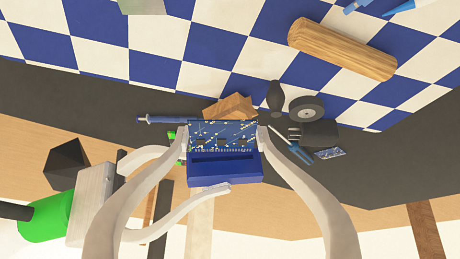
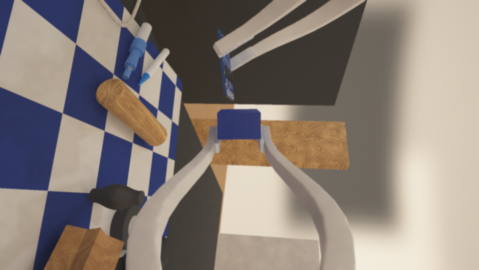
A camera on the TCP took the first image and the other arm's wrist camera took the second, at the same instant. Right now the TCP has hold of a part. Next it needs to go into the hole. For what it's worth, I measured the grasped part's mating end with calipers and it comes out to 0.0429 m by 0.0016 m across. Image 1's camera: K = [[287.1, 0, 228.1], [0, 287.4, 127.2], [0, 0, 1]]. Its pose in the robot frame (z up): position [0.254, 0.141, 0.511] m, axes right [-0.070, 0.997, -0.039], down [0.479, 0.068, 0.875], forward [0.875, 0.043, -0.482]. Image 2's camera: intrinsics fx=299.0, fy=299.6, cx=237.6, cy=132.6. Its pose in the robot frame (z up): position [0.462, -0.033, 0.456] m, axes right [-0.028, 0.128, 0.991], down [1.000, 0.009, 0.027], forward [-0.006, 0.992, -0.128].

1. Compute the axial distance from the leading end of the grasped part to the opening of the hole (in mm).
8.0 mm
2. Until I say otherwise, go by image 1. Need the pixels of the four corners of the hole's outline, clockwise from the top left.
(191, 158), (252, 154), (253, 158), (191, 162)
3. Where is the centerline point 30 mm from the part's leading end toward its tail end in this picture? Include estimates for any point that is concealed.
(222, 125)
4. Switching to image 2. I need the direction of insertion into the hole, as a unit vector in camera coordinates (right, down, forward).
[0.01, 1.00, 0.02]
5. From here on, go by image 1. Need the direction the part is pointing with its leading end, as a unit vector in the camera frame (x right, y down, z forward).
[-0.02, 0.58, 0.81]
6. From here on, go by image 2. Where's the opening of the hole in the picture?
(233, 111)
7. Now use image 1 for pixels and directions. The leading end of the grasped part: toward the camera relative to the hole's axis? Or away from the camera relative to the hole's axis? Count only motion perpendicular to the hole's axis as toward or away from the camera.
Away
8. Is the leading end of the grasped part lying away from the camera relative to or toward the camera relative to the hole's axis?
Away
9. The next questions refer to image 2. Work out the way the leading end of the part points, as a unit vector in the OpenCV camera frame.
[0.10, 0.99, 0.04]
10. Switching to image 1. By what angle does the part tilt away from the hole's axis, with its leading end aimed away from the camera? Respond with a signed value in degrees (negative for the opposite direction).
-5
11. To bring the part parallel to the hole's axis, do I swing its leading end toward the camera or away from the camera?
Away
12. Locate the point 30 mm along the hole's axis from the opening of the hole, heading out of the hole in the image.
(223, 138)
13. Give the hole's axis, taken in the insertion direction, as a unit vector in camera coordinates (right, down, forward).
[-0.04, 0.51, 0.86]
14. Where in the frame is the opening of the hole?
(222, 158)
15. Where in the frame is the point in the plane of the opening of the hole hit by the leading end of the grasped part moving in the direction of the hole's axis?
(222, 155)
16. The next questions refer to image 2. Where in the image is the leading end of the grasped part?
(229, 98)
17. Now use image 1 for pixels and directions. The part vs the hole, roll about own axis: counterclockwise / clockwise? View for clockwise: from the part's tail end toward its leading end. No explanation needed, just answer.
Clockwise
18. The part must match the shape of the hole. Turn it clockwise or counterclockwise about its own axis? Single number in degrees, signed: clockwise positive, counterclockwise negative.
-4
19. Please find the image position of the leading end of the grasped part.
(222, 150)
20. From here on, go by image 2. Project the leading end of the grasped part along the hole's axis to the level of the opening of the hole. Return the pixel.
(229, 111)
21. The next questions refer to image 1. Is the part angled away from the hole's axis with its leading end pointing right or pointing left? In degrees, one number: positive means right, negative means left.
1
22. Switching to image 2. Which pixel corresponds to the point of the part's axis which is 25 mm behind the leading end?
(225, 56)
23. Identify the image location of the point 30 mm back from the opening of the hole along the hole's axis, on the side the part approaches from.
(233, 61)
